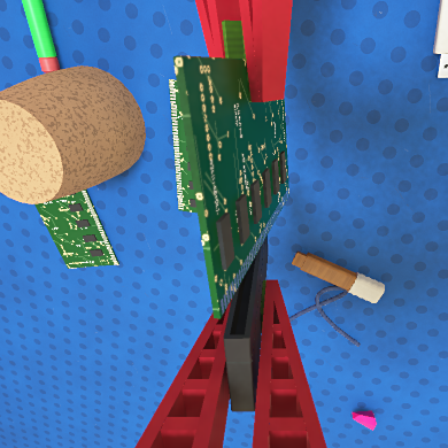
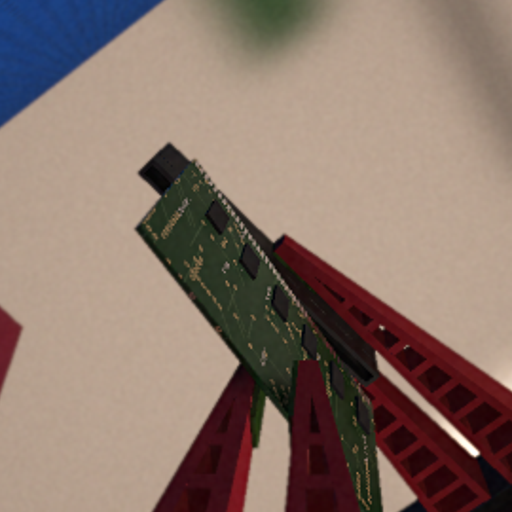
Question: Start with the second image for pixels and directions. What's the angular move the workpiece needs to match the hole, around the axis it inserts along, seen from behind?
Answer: 11 degrees counterclockwise
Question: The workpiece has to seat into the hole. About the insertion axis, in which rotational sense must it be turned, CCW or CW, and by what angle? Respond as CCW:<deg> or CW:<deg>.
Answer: CCW:11
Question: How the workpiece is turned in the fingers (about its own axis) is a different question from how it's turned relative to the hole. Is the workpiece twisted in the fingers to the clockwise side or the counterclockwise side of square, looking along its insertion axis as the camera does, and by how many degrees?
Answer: the counterclockwise side, 31 degrees
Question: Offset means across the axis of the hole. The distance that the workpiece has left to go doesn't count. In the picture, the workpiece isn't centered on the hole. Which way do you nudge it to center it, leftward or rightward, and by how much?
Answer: Leftward, 6.8 mm
